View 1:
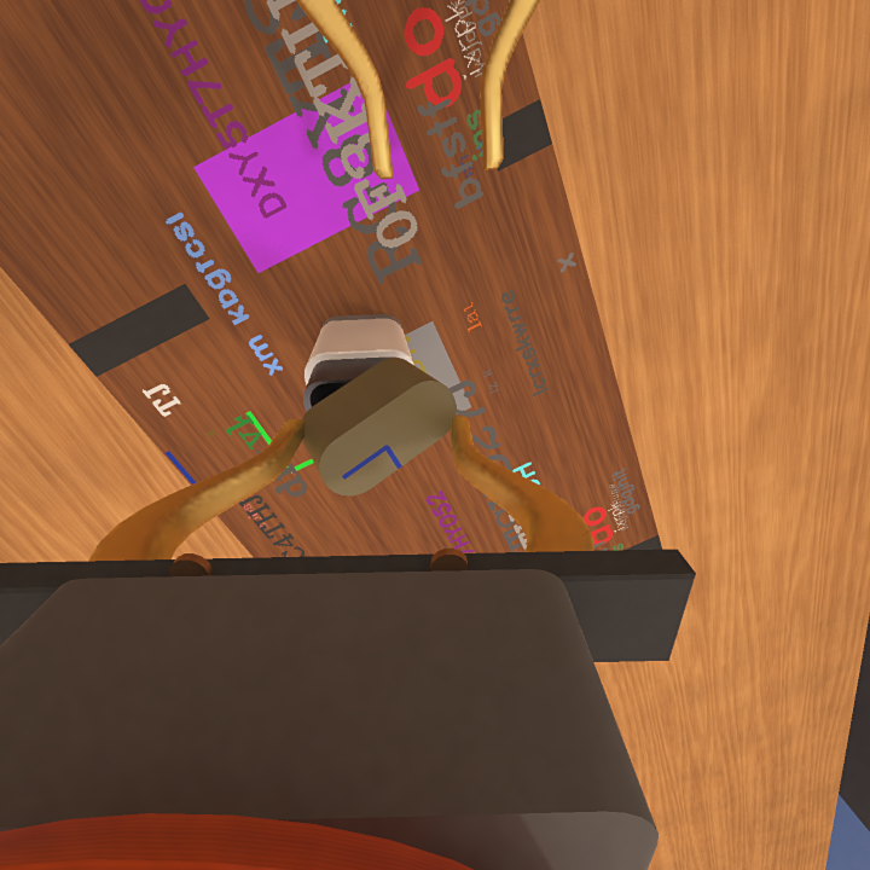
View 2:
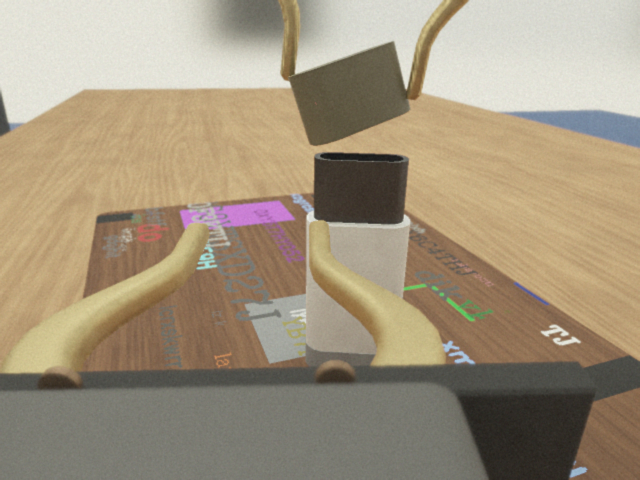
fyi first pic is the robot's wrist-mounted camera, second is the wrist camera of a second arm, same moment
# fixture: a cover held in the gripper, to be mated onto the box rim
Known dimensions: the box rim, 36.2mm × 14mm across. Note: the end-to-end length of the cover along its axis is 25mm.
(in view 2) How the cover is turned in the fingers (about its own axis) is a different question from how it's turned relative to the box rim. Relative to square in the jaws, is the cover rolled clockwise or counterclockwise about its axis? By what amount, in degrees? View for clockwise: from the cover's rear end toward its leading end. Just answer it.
Counterclockwise, 26°
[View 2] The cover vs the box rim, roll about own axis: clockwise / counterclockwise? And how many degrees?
Counterclockwise, 26°
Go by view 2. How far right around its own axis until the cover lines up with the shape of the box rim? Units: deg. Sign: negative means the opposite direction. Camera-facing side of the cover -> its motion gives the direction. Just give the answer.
-26
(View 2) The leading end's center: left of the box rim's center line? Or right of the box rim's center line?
Left
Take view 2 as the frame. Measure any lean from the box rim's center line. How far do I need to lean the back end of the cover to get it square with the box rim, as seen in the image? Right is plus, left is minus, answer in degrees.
19°
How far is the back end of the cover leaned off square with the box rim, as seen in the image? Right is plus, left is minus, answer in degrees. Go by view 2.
-19°
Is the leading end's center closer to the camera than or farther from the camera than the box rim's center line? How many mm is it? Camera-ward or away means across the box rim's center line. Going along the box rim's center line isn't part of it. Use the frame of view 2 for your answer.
Closer, 1.9 mm
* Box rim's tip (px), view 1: [359, 399]
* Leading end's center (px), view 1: [361, 407]
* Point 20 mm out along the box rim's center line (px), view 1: [358, 423]
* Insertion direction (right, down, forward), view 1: [-0.13, -0.43, 0.89]
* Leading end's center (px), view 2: [360, 126]
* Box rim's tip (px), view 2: [361, 156]
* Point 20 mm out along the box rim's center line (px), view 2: [364, 102]
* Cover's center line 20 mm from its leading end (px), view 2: [345, 72]
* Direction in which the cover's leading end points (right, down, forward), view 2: [0.30, 0.88, 0.36]
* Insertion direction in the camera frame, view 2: [-0.02, 0.92, 0.40]
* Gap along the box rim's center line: 11.7 mm
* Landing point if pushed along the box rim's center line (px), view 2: [358, 158]
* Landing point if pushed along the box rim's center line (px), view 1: [362, 393]
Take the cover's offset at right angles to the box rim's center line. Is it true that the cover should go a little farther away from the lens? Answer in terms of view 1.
Yes
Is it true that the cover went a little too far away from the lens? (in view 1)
No
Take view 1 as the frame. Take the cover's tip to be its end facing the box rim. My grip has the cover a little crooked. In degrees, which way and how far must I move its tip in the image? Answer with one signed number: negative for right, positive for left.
-18°
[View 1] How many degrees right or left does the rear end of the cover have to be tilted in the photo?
18° left.
